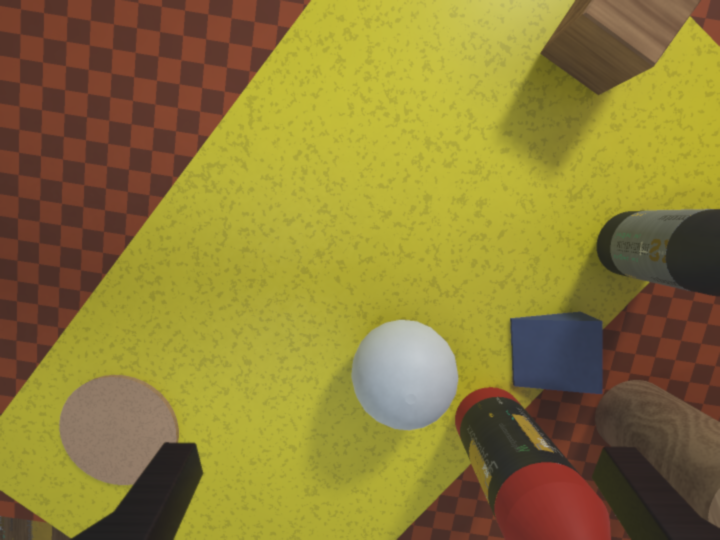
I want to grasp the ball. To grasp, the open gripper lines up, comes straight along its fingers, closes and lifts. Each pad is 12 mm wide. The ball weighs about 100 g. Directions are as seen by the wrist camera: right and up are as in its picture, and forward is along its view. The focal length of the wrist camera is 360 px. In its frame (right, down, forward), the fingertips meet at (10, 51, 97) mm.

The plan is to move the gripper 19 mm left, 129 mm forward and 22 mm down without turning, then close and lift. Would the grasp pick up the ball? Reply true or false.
false
